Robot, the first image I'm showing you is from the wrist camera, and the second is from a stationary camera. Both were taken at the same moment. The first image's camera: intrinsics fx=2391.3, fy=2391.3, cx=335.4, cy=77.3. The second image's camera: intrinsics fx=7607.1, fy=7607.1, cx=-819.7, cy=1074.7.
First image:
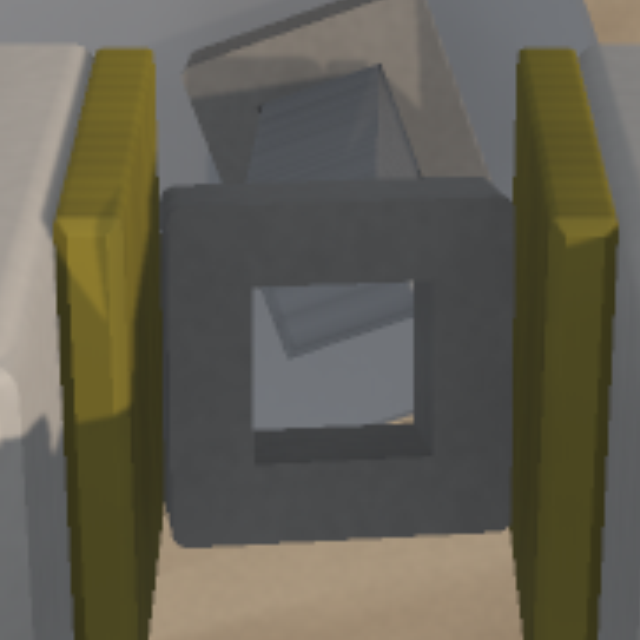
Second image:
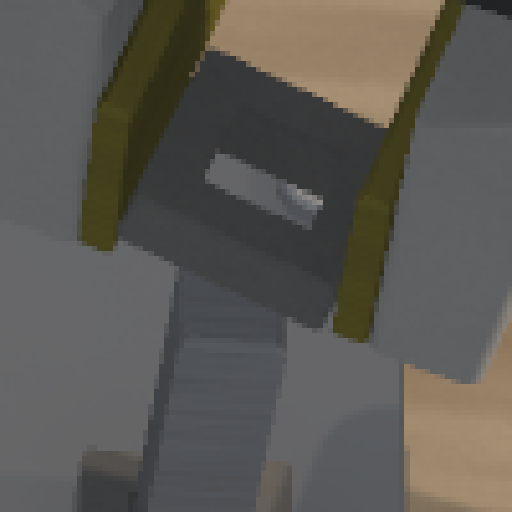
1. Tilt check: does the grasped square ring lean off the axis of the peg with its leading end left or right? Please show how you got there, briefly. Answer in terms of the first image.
Leading end at [328, 342]
10 mm back along its center line: [364, 412]
If it were straight, that would be at [321, 430]
The difference has a component of 41.3 px right
At about 26.76 px/mm, that's 41.3 / 26.76 = 1.5 mm
Its back end leans asin(1.5 / 10) = 9° that way, so its leading end points left
Final answer: Left
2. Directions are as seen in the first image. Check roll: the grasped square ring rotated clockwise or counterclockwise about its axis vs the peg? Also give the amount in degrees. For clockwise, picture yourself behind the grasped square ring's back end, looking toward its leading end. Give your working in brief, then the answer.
Across its leading end, its midline runs from [161, 349] to [491, 336]
Matched to the peg, that would run from [172, 404] to [482, 281]
So it's rolled about 20° clockwise
Final answer: 20° clockwise
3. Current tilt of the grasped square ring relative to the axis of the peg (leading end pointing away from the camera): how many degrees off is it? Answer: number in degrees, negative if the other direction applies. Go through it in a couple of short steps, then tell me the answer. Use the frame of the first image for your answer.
Leading end at [328, 342]
10 mm back along its center line: [364, 412]
If it were straight, that would be at [321, 430]
The difference has a component of 19.0 px towards the camera
At about 25.27 px/mm, that's 19.0 / 25.27 = 0.8 mm
Its back end leans asin(0.8 / 10) = 5° that way, so its leading end points away from the camera
Final answer: 5
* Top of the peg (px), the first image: [331, 273]
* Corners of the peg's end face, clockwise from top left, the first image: [254, 238], [367, 199], [408, 308], [295, 346]
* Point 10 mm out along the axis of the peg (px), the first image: [326, 346]
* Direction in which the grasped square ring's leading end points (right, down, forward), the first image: [-0.14, -0.15, 0.98]
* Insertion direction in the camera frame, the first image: [0.02, -0.22, 0.98]
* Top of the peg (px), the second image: [233, 305]
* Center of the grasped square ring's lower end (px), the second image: [252, 213]
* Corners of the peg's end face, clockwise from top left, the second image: [190, 269], [276, 274], [277, 341], [190, 336]
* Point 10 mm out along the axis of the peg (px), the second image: [254, 200]
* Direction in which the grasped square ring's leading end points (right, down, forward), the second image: [-0.19, 0.54, 0.82]
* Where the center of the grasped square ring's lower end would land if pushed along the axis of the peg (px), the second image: [233, 307]
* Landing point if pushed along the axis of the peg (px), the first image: [332, 277]
